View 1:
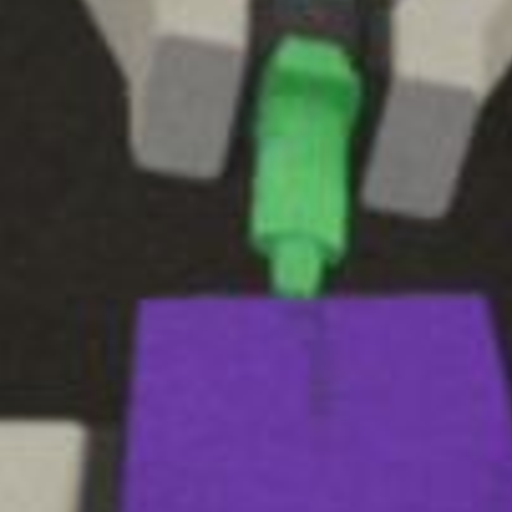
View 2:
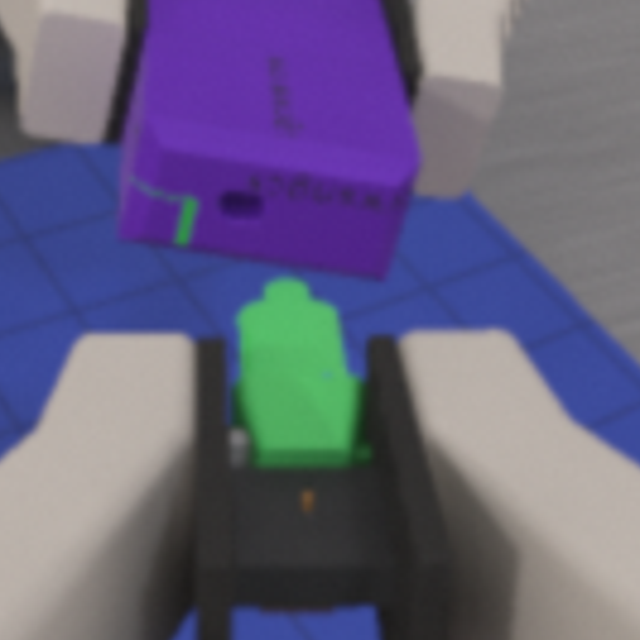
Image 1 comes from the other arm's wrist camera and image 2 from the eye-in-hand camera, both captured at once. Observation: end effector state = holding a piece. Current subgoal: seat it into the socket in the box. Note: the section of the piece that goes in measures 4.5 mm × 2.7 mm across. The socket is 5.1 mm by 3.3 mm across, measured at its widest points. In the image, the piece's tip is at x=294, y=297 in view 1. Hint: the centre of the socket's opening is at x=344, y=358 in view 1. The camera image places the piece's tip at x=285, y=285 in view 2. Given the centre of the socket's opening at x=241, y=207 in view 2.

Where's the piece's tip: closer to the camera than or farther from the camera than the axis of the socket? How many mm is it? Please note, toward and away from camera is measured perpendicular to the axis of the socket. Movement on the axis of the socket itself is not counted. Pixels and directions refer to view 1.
farther, 0.5 mm

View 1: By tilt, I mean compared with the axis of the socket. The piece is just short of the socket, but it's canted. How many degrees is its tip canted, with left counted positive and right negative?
+5°

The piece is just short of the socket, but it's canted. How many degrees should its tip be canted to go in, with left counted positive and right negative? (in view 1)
-5°

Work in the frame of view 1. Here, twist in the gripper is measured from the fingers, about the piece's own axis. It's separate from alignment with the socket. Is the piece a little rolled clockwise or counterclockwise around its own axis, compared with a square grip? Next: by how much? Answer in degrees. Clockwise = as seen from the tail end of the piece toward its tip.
Hard to tell from this view: probably between 8° clockwise and 21° counterclockwise. I'd look again from closer, or from another side.

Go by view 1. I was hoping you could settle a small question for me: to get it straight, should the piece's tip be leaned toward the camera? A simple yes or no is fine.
Yes

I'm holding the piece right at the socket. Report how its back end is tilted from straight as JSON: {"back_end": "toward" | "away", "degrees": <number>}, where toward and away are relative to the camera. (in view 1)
{"back_end": "toward", "degrees": 10}

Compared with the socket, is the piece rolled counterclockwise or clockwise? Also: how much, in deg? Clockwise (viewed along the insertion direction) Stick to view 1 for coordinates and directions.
Unclear from this view: probably between 8° counterclockwise and 36° counterclockwise. A closer look or another angle would help.

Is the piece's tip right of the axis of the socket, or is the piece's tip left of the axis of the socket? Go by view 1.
left

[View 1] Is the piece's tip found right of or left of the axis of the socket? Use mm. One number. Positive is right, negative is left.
-4.2

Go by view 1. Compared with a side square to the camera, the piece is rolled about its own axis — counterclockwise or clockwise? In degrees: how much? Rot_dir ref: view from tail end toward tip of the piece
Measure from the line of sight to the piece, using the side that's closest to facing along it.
Can't tell exactly from this view: somewhere between 2° counterclockwise and 30° counterclockwise. A closer look or another angle would help.
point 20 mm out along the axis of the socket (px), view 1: x=333, y=252
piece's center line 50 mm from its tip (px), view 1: x=309, y=24
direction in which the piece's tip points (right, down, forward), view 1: [-0.06, 0.54, -0.84]
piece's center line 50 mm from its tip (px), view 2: x=309, y=546
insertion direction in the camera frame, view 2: [-0.01, -0.38, 0.93]
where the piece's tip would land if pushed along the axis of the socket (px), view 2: x=278, y=220
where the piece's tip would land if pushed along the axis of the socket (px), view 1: x=298, y=366

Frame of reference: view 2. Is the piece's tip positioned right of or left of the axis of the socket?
right
